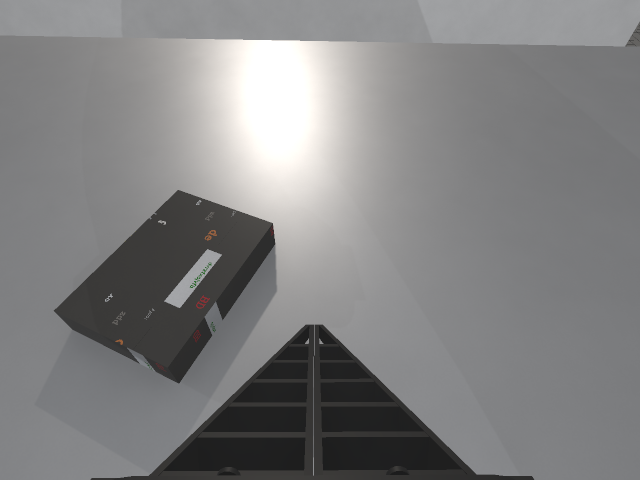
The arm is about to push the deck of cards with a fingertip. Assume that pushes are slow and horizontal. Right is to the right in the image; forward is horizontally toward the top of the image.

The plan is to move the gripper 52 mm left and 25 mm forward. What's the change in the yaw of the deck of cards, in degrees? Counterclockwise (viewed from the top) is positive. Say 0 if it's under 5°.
0

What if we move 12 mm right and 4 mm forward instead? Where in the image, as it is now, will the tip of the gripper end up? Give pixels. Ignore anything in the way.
(340, 322)

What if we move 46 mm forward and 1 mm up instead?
(314, 248)
